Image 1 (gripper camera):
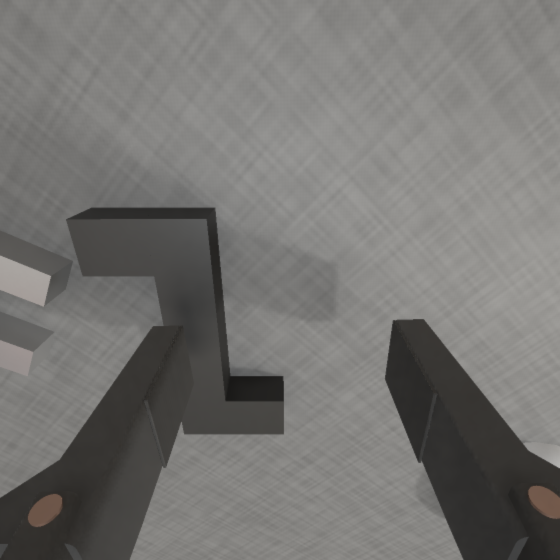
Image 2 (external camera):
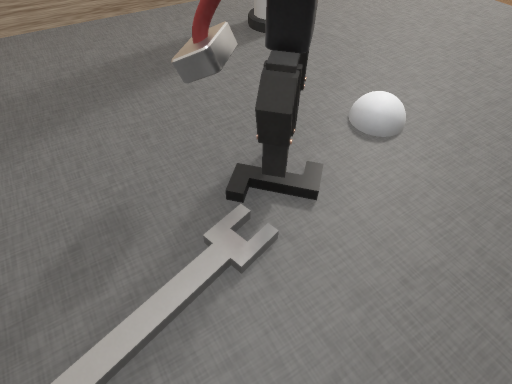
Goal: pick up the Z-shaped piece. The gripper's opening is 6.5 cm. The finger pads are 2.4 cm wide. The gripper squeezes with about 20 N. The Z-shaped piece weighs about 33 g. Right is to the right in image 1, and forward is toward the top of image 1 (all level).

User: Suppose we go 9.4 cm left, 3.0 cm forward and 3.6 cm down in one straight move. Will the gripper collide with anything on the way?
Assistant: Yes
